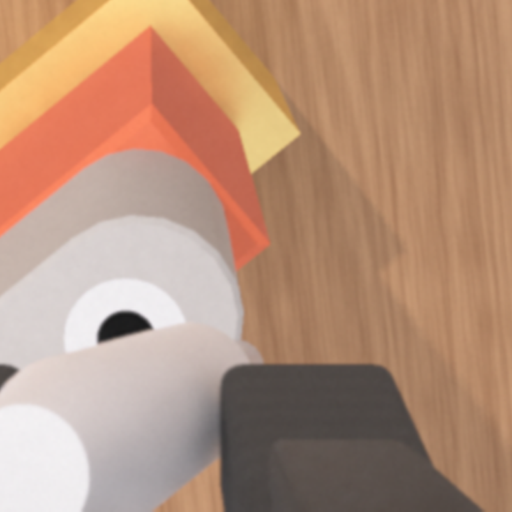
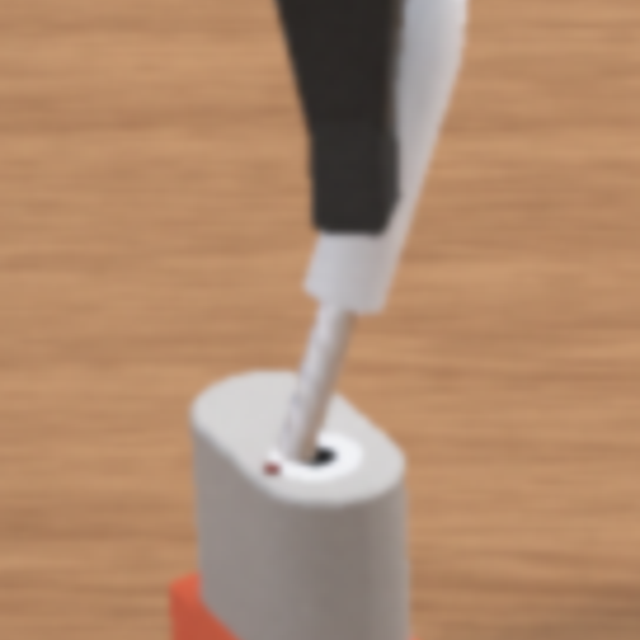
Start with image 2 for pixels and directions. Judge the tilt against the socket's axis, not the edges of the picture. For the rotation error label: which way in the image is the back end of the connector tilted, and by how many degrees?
Right, 19°
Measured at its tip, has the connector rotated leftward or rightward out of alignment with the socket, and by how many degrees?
Leftward, 19°
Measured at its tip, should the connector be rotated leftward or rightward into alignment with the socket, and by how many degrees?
Rightward, 19°
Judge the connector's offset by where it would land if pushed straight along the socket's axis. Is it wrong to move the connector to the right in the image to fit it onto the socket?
No
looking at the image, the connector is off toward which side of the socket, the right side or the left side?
the left side
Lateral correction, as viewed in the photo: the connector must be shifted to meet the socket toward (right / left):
Right
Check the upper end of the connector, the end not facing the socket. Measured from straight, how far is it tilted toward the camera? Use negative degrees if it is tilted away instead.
-9°
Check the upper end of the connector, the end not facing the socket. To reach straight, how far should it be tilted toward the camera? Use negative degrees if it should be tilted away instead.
9°
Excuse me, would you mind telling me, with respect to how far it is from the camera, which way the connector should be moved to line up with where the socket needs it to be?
Farther from the camera
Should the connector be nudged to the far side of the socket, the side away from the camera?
Yes
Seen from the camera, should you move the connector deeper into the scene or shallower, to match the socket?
Deeper
